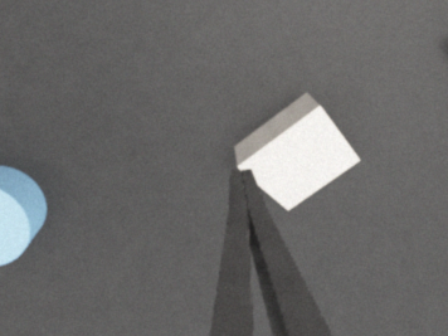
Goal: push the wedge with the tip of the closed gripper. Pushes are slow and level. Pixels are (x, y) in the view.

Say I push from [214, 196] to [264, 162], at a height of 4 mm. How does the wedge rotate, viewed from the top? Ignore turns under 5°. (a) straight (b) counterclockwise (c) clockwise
a

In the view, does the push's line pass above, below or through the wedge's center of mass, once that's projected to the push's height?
Through it
